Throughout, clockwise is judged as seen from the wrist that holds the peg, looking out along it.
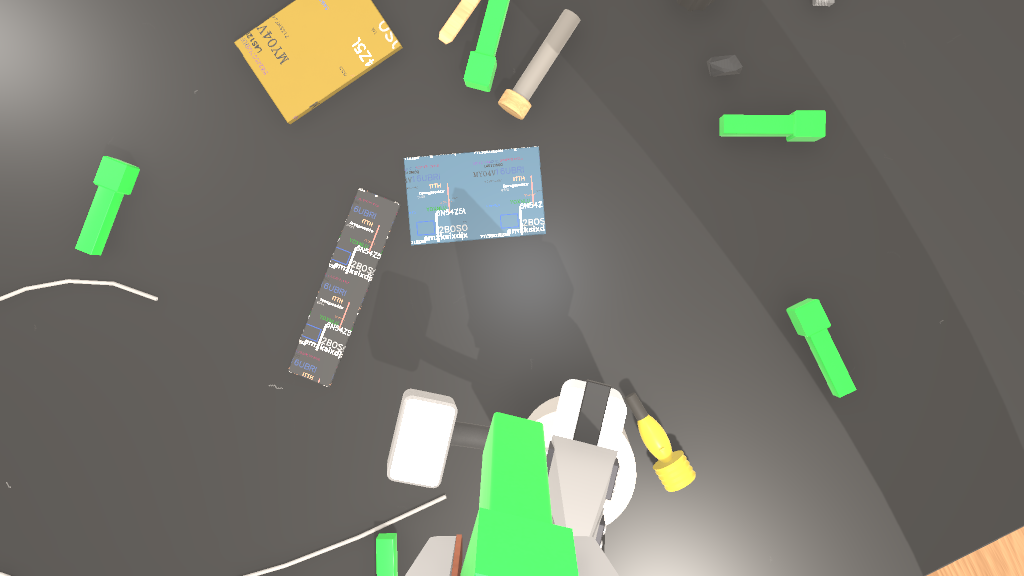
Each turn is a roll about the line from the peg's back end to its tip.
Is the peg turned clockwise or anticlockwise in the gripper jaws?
clockwise
